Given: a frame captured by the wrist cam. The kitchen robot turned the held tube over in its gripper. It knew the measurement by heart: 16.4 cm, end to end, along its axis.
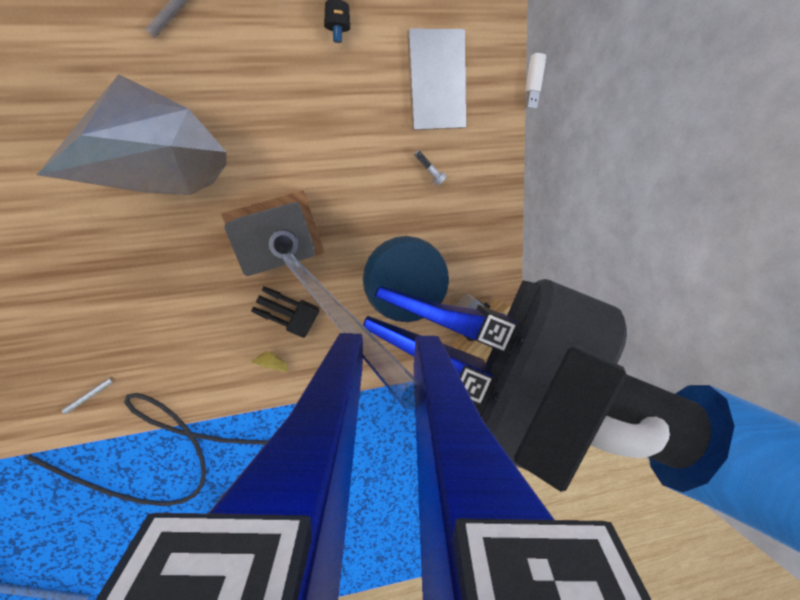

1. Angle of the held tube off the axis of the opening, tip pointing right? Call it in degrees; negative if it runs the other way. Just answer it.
-11.2
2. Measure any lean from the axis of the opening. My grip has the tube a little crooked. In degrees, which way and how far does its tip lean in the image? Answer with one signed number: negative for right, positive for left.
11.2°
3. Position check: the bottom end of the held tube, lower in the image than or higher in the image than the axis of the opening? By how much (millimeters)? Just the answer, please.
7.5 mm lower
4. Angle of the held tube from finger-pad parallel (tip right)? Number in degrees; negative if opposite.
-23.7
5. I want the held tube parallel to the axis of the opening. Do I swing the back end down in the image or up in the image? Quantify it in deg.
1.1° up
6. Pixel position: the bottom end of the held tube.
(288, 258)
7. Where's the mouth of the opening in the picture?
(283, 244)
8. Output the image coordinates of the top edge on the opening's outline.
(282, 235)
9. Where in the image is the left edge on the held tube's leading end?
(283, 259)
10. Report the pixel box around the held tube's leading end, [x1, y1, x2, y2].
[283, 253, 294, 264]
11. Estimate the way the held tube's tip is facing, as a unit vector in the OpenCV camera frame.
[-0.41, -0.28, 0.87]
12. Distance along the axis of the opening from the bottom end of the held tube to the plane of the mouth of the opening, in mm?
Can't tell exactly from nearly end-on: probably 0 to 15 mm. A side view would help.
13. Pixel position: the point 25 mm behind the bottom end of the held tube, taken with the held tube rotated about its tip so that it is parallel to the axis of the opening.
(287, 267)
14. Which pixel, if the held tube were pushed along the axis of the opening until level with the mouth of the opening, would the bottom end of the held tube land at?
(289, 257)
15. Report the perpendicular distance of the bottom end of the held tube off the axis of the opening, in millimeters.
8.1
